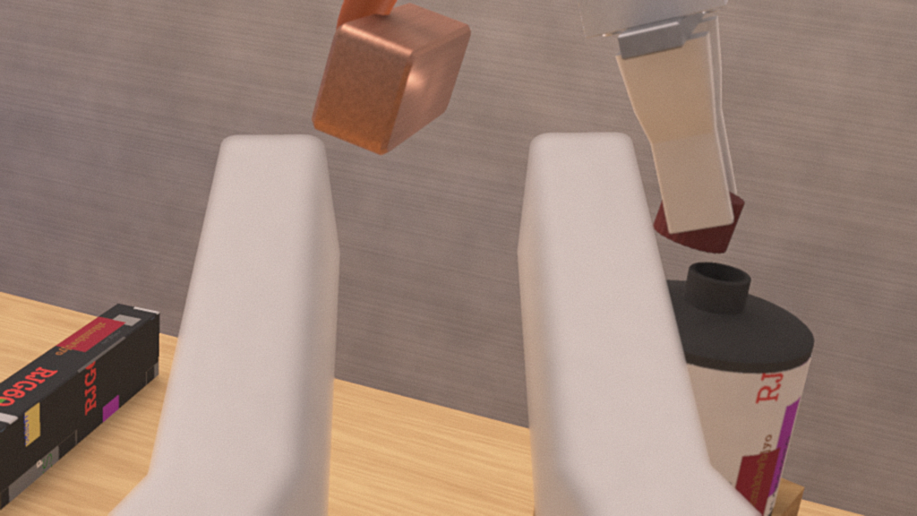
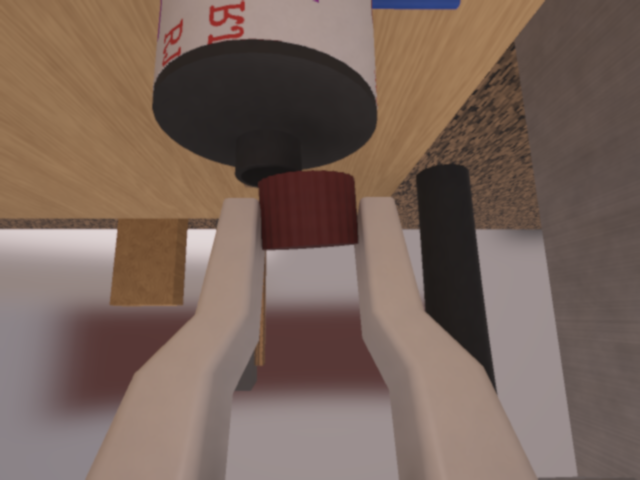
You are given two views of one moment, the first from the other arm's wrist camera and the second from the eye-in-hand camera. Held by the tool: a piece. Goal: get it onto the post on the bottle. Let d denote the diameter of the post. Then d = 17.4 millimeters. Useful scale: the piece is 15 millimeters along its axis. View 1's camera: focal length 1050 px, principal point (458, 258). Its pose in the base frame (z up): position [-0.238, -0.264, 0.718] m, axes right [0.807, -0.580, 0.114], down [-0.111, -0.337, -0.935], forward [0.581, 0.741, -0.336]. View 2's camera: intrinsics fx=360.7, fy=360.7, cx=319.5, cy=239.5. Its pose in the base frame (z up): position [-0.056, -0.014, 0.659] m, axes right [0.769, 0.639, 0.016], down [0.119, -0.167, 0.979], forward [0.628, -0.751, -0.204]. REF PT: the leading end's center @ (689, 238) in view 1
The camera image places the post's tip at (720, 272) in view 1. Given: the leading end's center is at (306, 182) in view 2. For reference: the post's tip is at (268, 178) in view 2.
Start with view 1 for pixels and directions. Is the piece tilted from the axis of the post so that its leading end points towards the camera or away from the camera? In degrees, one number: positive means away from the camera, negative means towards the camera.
-3
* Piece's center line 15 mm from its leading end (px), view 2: (310, 246)
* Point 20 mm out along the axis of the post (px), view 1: (734, 204)
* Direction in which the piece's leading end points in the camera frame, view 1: [-0.27, 0.91, 0.32]

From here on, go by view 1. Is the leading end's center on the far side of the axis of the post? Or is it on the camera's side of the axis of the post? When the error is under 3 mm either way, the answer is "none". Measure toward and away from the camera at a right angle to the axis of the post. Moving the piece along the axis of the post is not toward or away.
Far side

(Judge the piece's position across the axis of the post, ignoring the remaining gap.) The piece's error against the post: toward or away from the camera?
Away

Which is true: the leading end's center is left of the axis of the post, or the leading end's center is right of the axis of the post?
Left
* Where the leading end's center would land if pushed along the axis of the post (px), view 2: (306, 161)
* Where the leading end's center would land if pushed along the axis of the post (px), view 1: (685, 254)
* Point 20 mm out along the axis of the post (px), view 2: (267, 253)
